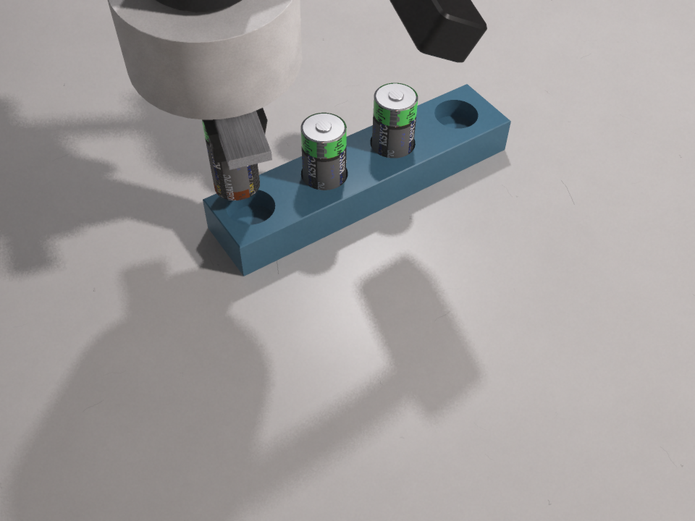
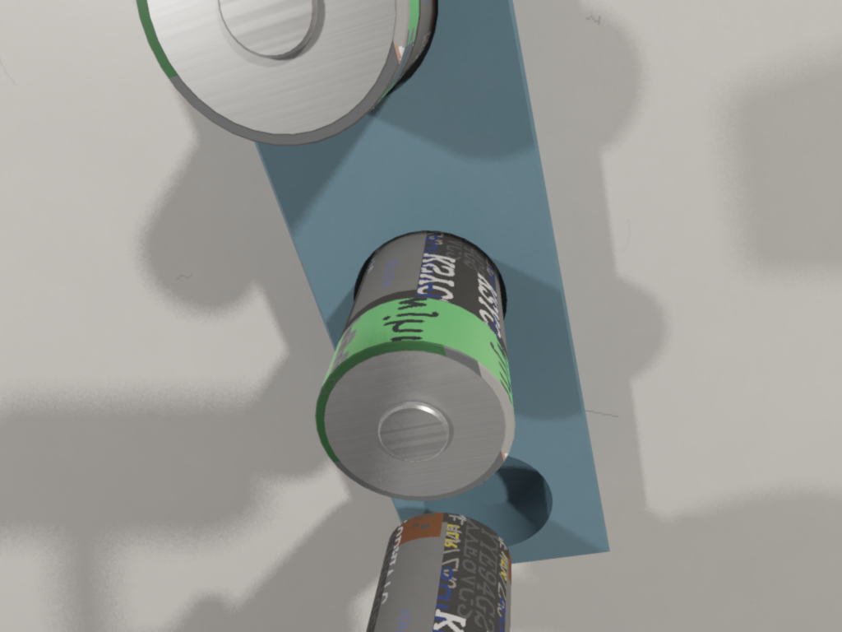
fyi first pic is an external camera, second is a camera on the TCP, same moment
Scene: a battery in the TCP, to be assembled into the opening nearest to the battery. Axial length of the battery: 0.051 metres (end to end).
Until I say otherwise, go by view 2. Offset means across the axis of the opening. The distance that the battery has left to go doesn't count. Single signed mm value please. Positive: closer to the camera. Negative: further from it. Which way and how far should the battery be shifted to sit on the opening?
4.6
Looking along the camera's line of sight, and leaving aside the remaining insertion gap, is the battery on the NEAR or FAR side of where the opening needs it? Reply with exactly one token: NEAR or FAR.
FAR
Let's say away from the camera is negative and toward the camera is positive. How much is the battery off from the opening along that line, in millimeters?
-4.6 mm
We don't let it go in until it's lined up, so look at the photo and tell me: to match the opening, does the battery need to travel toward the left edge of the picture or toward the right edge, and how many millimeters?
Toward the right edge, 8.4 mm
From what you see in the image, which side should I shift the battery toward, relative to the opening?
The right
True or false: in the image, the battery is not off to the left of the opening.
False
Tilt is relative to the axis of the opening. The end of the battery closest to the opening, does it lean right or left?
It leans right.
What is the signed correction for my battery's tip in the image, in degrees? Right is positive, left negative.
-4.6°
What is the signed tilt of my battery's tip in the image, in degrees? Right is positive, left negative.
4.6°
